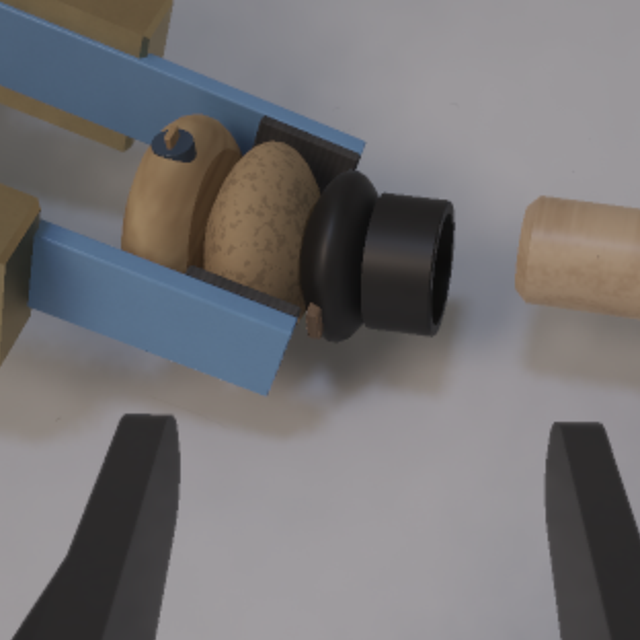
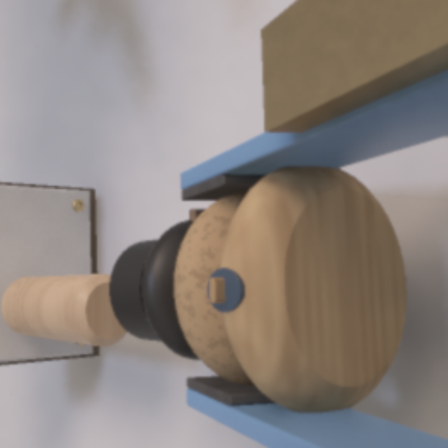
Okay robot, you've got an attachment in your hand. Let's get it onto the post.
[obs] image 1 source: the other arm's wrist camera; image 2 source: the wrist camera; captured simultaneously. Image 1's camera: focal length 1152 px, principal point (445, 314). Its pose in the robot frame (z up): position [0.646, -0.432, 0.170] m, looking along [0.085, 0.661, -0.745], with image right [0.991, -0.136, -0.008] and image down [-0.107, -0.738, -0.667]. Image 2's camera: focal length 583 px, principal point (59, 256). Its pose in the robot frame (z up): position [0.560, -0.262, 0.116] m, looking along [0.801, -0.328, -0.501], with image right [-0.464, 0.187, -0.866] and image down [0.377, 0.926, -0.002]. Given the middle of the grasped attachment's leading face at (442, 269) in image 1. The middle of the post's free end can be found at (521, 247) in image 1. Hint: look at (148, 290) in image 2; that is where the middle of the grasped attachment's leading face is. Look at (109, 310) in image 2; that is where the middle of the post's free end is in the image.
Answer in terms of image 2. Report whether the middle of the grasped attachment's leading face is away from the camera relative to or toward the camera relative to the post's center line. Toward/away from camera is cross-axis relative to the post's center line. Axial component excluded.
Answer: away

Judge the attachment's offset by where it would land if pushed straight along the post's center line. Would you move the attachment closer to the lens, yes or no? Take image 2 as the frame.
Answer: Yes
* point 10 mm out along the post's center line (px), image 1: (464, 239)
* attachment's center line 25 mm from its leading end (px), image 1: (301, 251)
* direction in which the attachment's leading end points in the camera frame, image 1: [0.98, 0.13, -0.14]
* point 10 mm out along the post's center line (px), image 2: (133, 311)
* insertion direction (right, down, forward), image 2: [-0.50, 0.05, 0.86]
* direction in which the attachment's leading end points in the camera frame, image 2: [-0.51, 0.06, 0.86]
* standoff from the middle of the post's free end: 12.8 mm
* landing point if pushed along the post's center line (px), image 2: (117, 290)
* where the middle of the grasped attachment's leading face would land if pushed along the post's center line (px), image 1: (516, 279)

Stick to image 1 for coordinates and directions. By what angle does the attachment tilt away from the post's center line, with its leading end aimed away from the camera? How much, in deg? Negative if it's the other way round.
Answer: 0
